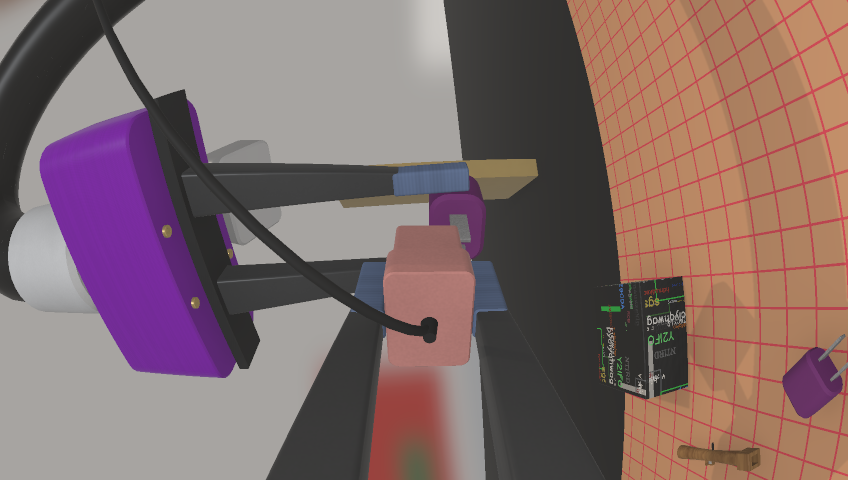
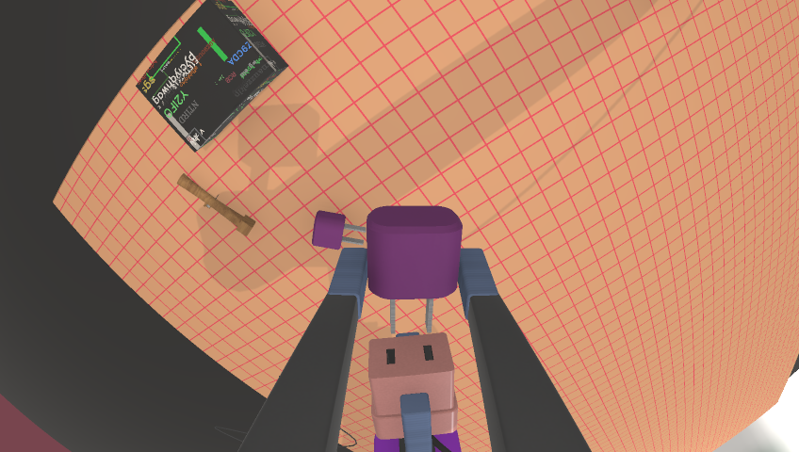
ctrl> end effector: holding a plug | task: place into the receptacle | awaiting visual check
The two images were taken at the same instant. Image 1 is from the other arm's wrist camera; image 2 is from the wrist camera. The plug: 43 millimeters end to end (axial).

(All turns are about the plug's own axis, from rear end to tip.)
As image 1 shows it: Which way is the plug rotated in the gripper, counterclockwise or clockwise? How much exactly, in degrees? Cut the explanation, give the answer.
4 degrees clockwise
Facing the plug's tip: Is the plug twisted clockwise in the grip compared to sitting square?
yes
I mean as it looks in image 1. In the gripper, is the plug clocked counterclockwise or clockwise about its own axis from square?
clockwise
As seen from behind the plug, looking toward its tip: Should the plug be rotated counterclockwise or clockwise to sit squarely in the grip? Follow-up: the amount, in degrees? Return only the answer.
4 degrees clockwise
